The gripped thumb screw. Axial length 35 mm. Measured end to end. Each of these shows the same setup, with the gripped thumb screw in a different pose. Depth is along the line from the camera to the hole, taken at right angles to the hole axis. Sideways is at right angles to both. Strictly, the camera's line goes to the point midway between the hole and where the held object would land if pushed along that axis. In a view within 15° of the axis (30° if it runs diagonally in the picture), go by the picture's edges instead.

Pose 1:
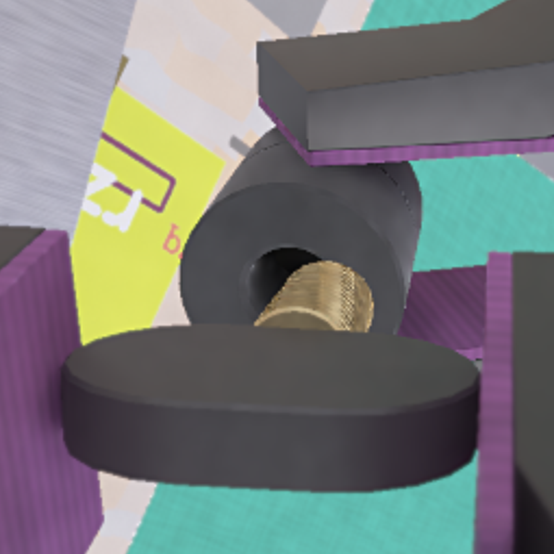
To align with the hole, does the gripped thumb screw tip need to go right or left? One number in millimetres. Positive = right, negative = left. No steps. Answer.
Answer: -3.3
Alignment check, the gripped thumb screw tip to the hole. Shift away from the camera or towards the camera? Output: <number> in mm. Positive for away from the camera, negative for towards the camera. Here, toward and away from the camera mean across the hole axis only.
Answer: 3.5
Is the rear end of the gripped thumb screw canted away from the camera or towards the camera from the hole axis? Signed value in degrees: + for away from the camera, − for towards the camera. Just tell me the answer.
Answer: -11.5
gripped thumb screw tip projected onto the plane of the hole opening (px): (338,273)

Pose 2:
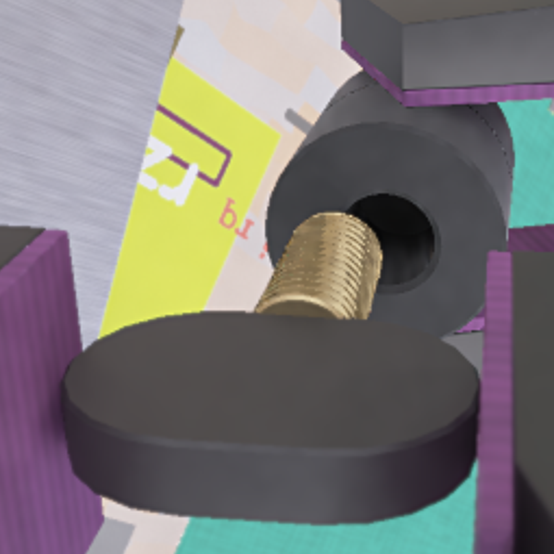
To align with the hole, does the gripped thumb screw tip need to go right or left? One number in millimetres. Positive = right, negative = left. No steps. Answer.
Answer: 3.4
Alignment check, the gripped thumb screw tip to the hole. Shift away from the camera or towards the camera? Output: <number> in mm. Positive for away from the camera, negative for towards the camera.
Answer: -1.5
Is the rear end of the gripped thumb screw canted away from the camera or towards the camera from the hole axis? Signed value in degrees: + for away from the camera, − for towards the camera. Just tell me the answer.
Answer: -2.2
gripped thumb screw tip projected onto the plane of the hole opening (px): (341,242)

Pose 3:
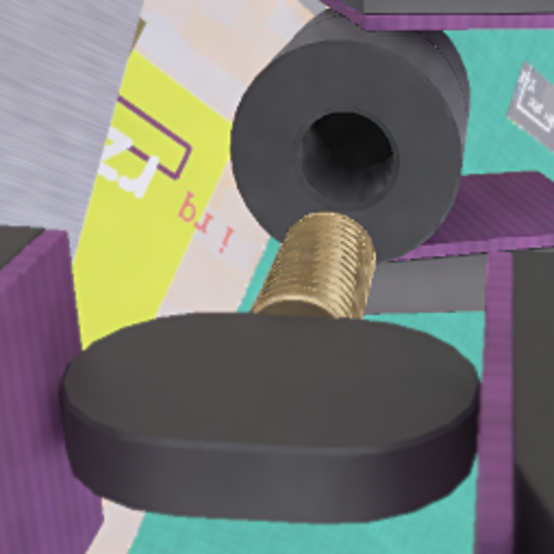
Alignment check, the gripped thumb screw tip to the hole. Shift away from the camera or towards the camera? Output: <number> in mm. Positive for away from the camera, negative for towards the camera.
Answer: -5.0
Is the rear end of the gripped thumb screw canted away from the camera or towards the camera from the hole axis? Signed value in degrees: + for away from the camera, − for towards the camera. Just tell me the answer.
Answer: -0.5
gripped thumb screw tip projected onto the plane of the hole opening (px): (344,217)

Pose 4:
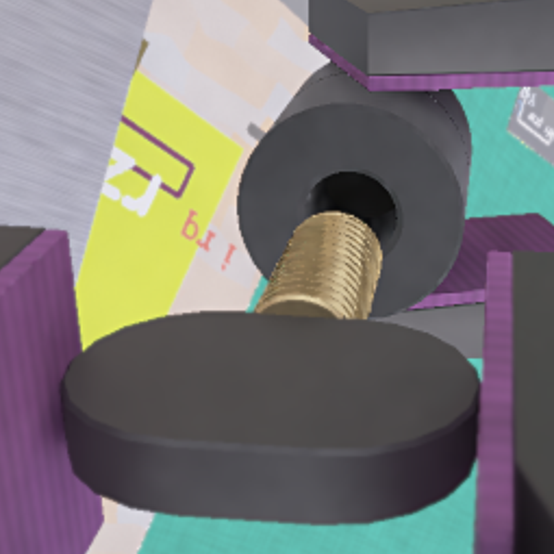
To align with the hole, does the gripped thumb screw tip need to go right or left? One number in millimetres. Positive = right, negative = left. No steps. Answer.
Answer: 0.0
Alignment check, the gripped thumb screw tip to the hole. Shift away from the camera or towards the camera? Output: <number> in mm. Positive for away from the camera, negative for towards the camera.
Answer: 0.0
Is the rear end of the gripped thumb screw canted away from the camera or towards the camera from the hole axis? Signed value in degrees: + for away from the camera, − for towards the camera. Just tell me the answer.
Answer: 0.0
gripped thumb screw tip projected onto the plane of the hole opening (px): (350,218)

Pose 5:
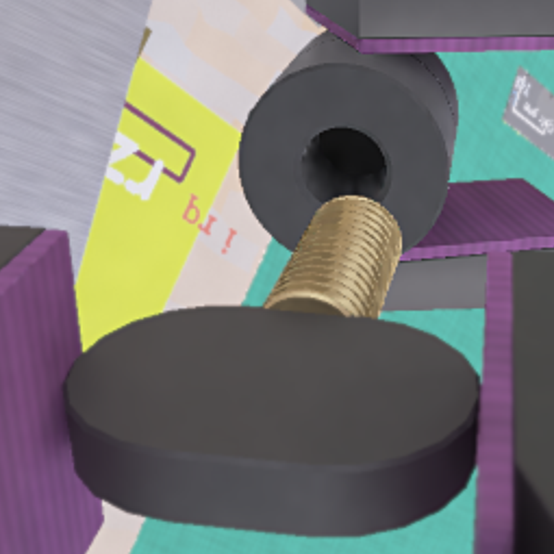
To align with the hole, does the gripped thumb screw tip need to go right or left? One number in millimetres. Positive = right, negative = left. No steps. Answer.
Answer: -3.3
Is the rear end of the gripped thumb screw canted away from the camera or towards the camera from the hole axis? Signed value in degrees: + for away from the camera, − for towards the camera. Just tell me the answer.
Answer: 5.0
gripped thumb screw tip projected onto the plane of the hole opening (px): (379,171)

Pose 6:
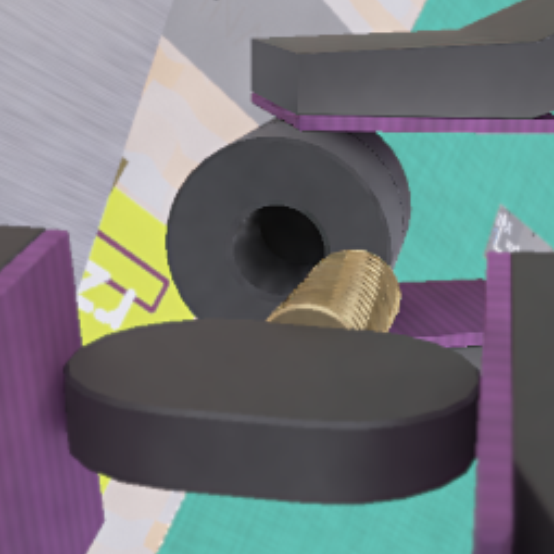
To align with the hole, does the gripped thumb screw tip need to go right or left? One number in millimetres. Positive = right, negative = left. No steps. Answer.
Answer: -8.1
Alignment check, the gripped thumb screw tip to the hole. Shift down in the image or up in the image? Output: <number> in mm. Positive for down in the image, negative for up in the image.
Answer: -1.6
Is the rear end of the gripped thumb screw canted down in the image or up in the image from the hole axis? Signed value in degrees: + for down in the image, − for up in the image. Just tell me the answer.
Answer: -0.4
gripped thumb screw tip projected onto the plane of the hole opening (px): (366,269)

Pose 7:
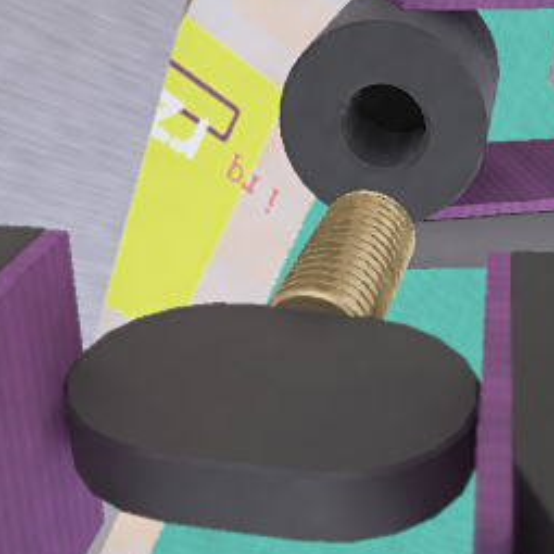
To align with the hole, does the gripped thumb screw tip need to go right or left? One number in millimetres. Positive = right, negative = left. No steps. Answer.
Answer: -2.8
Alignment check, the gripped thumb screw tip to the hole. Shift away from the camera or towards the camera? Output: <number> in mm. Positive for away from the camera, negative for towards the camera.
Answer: -1.3
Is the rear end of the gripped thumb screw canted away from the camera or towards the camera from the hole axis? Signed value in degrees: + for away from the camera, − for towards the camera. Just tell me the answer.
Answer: 4.7
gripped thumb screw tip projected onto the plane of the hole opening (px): (402,152)
